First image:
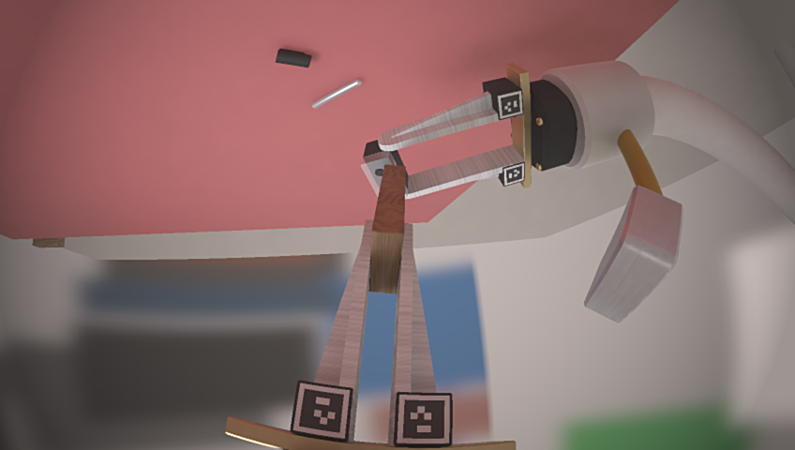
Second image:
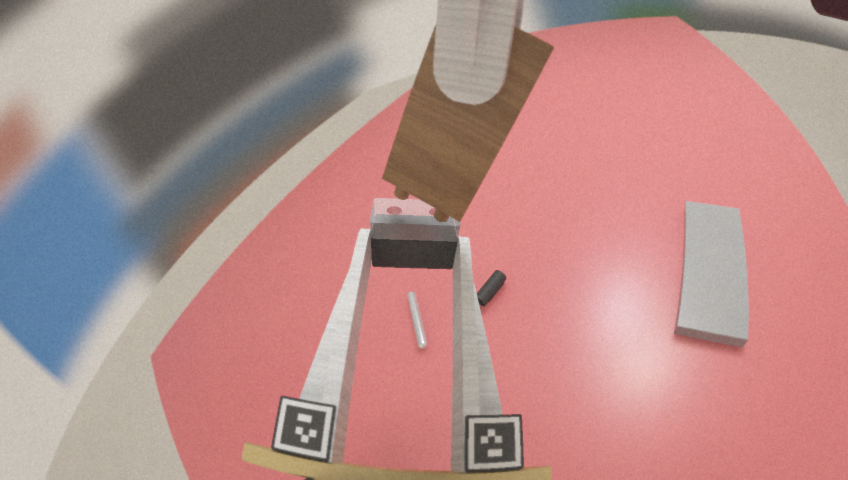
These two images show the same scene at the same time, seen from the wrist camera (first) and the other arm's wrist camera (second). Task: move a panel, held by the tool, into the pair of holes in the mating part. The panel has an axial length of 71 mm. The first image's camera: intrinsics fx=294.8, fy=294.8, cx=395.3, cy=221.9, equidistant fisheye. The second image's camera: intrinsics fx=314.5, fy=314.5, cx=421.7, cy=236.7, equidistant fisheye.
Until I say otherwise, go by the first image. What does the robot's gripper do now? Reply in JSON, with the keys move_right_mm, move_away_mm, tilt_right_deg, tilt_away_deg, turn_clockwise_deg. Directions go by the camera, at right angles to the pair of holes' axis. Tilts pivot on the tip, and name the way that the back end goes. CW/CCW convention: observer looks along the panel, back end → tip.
{"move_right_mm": -5.0, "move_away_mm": 3.9, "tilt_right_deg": 1, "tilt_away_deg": 16, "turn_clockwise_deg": -24}
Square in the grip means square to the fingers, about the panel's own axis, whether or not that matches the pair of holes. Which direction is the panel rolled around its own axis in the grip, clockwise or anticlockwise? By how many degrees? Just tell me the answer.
0°
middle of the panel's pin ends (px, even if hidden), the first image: [393, 185]
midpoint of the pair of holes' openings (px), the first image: [385, 182]
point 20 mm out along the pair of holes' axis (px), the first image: [382, 206]
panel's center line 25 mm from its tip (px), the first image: [391, 206]
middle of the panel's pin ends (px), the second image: [420, 206]
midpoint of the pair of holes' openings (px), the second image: [415, 211]
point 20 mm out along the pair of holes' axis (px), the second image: [418, 166]
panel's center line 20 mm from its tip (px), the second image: [439, 163]
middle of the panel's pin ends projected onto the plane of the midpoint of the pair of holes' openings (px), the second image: [419, 220]
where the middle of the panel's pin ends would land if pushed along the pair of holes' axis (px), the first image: [393, 178]
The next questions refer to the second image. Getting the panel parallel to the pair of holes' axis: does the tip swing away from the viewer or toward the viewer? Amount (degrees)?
5° toward
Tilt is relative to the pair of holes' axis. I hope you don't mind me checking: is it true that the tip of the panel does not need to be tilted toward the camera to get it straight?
No
